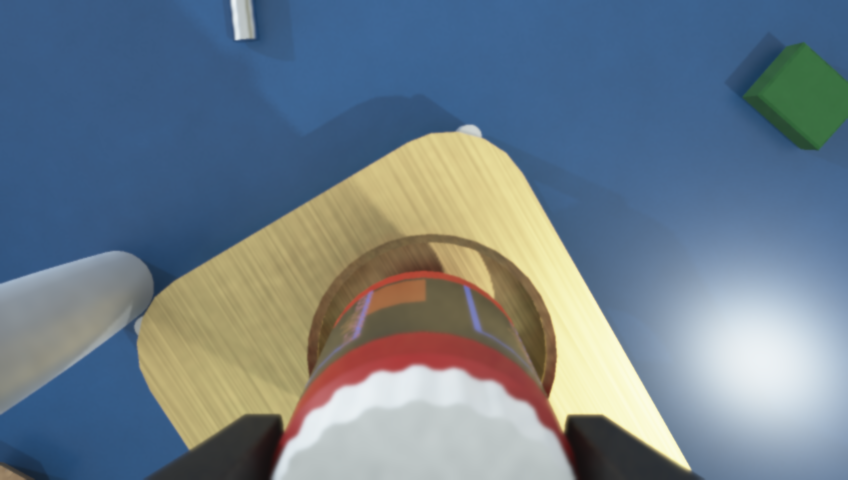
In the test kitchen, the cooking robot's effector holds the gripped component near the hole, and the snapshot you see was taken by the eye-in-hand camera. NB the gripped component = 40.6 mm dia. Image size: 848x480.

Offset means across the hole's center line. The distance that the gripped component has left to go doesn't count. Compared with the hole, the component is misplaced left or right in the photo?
Left
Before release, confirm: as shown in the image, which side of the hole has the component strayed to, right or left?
Left
